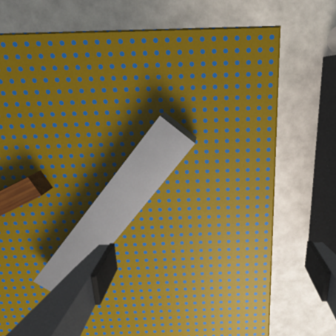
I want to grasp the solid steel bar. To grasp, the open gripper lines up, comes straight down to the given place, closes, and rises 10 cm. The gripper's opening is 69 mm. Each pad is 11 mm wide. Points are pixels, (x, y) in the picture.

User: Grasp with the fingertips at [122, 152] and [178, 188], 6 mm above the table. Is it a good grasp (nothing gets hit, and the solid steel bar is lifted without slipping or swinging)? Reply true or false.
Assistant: false
